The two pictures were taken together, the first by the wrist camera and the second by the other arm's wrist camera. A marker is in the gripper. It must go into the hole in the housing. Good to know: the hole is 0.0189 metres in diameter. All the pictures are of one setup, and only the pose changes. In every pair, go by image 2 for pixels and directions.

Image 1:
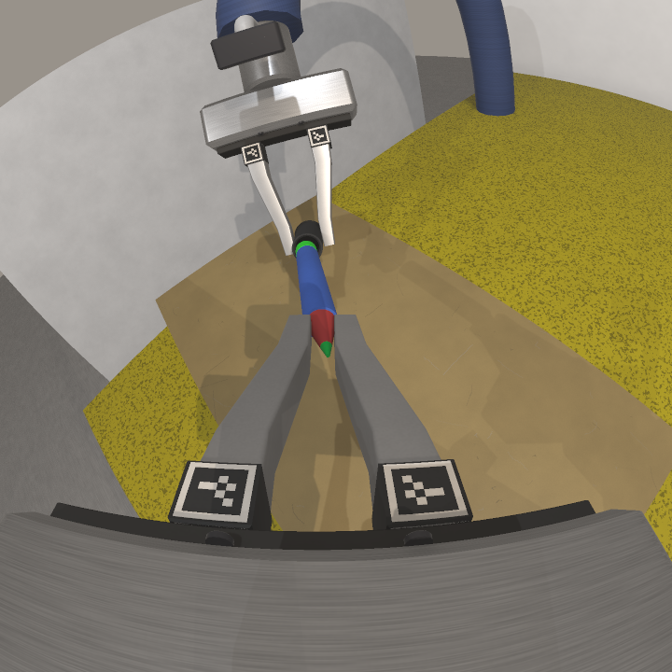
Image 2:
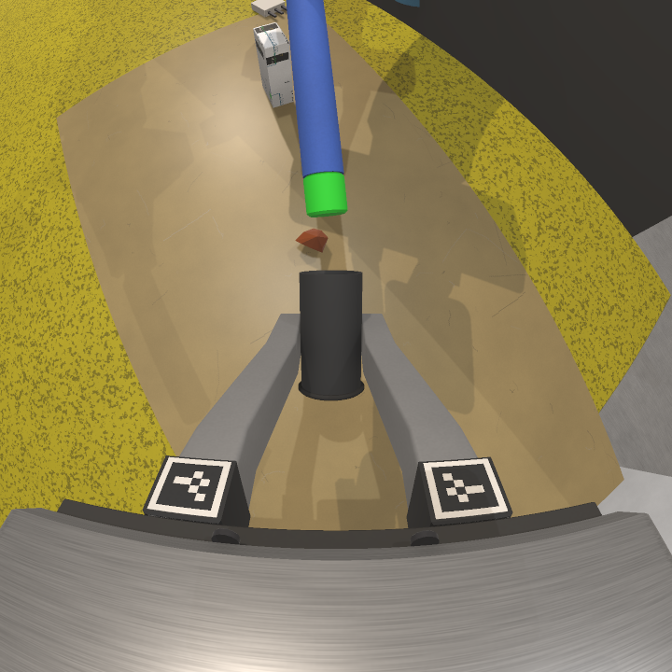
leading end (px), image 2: (327, 214)
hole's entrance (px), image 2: (330, 272)
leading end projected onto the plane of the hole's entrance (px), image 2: (327, 273)

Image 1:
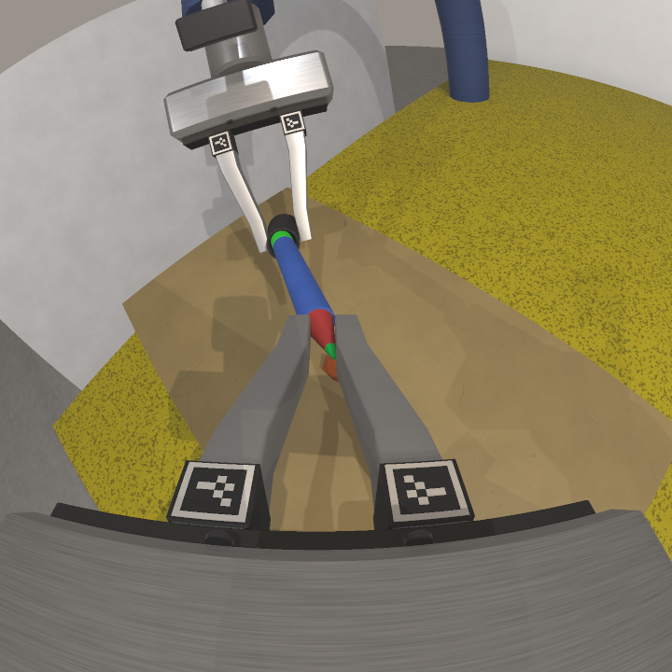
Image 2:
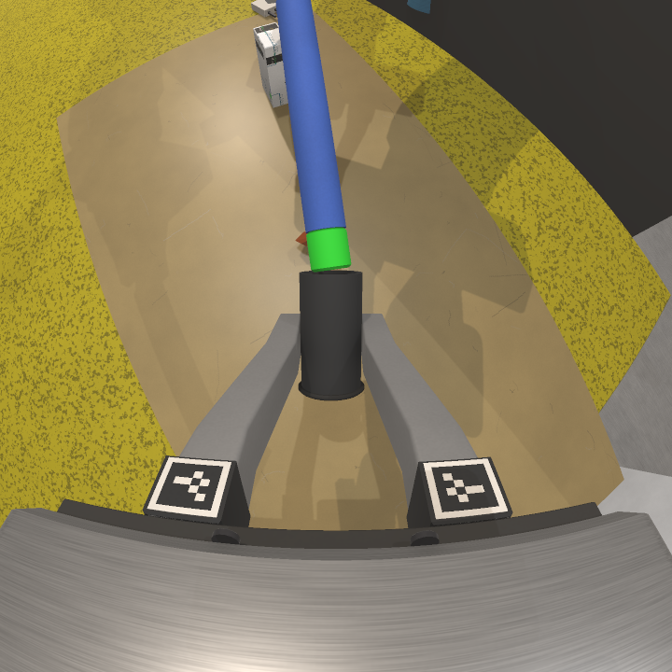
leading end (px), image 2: (331, 269)
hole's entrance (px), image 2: (330, 272)
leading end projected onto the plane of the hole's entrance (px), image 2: (331, 272)
